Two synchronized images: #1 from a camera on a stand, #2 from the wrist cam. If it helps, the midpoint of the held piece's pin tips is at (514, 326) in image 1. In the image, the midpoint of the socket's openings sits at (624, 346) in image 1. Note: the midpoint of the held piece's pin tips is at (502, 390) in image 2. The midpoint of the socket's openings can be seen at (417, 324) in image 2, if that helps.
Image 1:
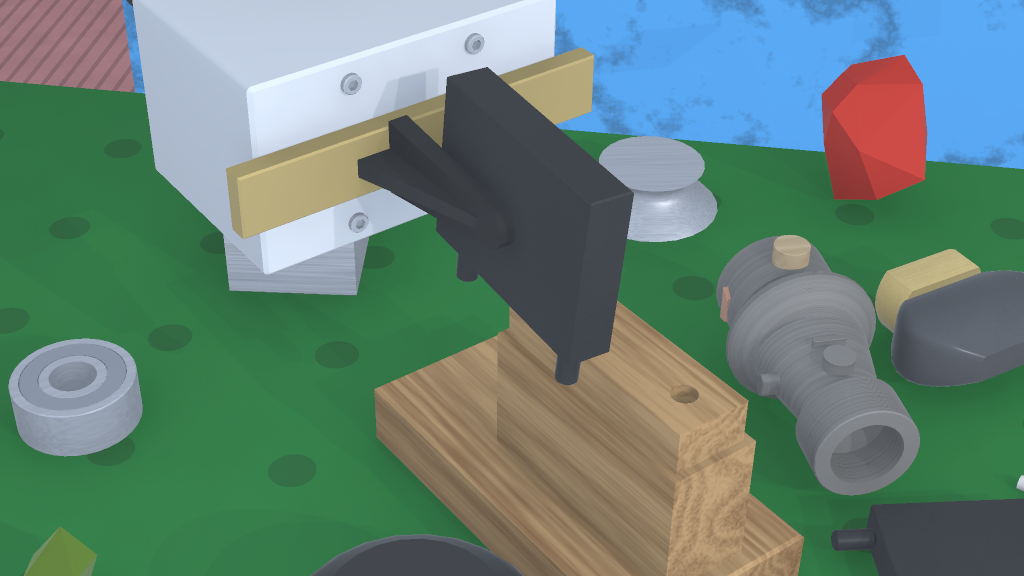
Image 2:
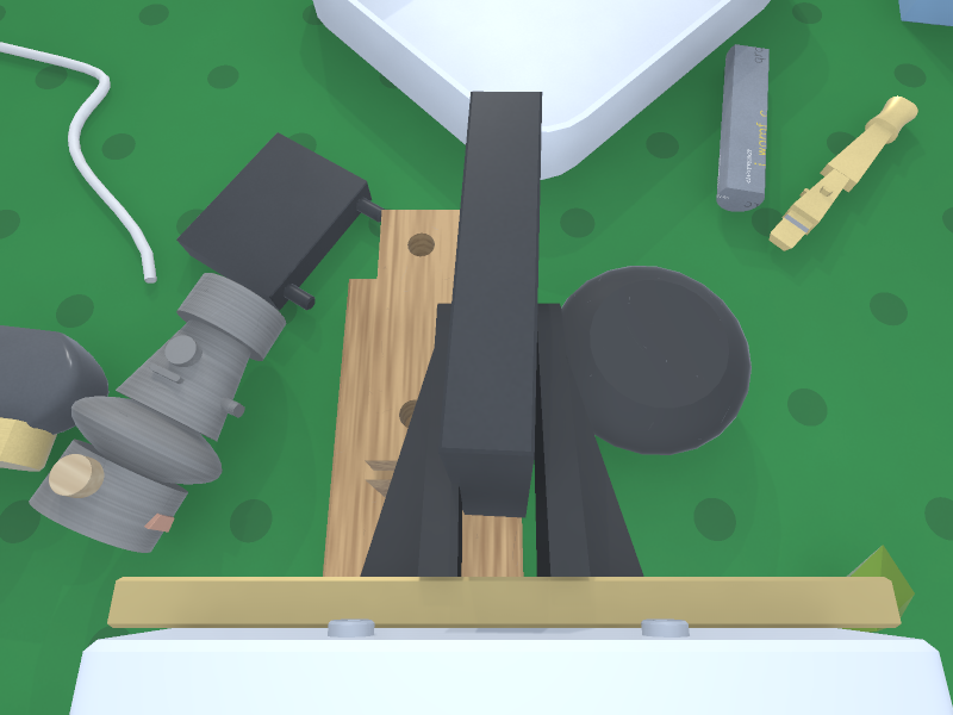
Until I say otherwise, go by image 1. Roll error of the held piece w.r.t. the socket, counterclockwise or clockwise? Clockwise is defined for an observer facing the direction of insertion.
Clockwise
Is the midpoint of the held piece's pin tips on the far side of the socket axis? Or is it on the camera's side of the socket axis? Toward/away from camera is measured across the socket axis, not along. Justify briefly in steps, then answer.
Image 1: leading end at (514, 326), socket at (624, 346)
Image 2: leading end at (502, 390), socket at (417, 324)
Let g be the gap along the axis, d the offset away from image 1's camera, and s the offset to the right in image 1
s ≈ -25.4 mm
In image 1 it looks 2.9 mm out along the axis: 0.79 g + 0.61 d + 0.03 s = 2.9
In image 2 it looks -17.7 mm out along the axis: 0.42 g - 0.54 d + 0.73 s = -17.7
Solving: g = 3.6 mm, d = 1.3 mm
Answer: Far side
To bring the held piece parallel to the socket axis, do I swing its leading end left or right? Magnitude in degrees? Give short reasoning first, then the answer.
Leading end at (514, 326)
50 mm back along its center line: (535, 142)
If it were straight, that would be at (517, 139)
The difference has a component of 17.8 px right
At about 4.7 px/mm, that's 17.8 / 4.7 = 3.8 mm
Its top leans asin(3.8 / 50) = 4° that way, so its leading end points left
Answer: Right, 4°
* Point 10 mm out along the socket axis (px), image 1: (626, 311)
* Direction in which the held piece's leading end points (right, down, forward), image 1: [-0.09, 0.79, 0.60]
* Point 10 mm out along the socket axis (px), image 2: (413, 305)
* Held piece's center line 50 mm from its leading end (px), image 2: (498, 256)
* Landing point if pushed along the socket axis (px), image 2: (502, 396)
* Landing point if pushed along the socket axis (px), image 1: (514, 338)
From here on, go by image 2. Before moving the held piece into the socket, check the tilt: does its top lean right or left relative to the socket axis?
Left
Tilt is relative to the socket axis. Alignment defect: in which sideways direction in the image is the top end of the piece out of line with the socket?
Left
